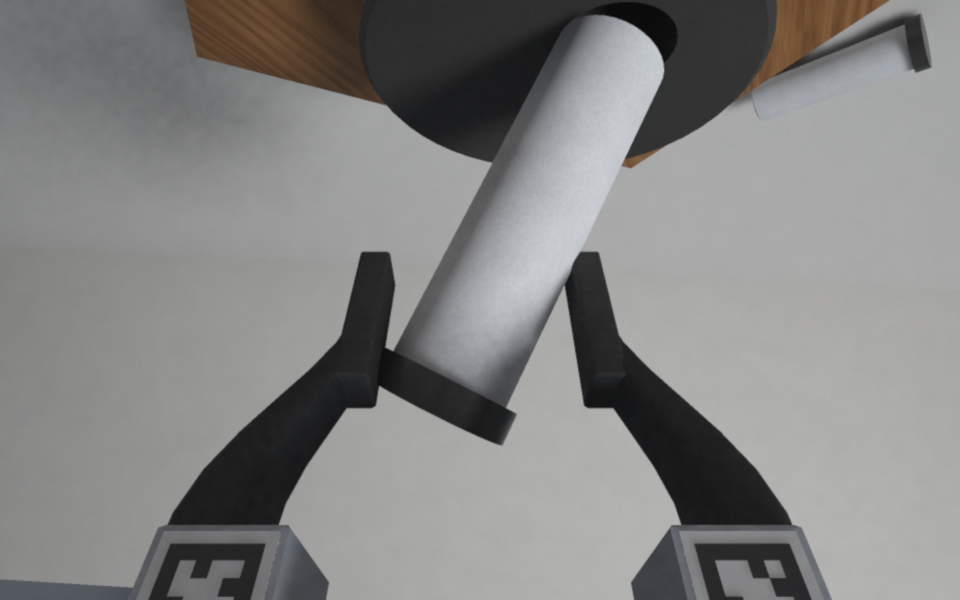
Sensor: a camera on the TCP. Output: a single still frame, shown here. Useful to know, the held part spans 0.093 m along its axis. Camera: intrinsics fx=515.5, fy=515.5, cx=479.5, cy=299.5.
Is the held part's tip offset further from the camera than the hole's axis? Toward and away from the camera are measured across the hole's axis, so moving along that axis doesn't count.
no

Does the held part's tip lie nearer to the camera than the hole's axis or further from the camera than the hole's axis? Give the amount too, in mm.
nearer, 2.9 mm

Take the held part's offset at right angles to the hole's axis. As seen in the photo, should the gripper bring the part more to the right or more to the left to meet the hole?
It should bring it more to the right.

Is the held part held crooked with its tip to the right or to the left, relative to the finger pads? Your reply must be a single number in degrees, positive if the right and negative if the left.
26

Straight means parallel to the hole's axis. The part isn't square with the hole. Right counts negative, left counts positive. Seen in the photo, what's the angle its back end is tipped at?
23°

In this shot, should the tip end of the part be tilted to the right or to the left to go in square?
It should be tilted to the left.

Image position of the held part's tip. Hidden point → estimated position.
[610, 57]

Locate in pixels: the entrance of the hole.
[614, 47]

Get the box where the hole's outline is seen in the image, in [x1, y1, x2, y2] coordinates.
[555, 1, 677, 84]

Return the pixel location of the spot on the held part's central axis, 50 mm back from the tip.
[522, 234]

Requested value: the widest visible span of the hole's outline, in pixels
125 px

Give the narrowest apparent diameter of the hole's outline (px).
80 px

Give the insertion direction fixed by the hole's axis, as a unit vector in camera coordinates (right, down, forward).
[0.05, -0.98, 0.21]

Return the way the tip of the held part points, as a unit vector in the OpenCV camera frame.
[0.44, -0.88, 0.17]

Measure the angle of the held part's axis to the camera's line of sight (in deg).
52°

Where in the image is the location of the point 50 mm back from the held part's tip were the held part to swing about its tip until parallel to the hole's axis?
[610, 255]

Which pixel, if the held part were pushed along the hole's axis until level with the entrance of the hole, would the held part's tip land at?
[610, 40]

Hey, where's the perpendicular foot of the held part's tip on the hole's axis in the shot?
[614, 65]
